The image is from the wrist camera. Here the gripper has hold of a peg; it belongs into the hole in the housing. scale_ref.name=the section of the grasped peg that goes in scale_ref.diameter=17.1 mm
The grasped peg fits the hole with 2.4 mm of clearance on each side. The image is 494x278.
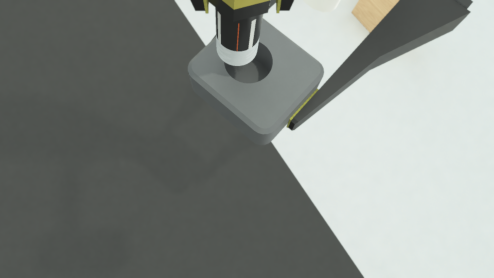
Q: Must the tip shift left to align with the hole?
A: no
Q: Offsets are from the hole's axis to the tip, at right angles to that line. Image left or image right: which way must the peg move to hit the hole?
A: Image right
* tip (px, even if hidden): (236, 49)
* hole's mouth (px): (248, 61)
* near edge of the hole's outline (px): (247, 83)
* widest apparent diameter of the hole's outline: 49 px
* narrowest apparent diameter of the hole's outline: 44 px
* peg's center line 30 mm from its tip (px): (239, 5)
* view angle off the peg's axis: 30°
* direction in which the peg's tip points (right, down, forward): [-0.06, 0.29, 0.96]
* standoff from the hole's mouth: 9.6 mm
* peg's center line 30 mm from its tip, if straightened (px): (237, 5)
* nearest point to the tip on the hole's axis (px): (249, 49)
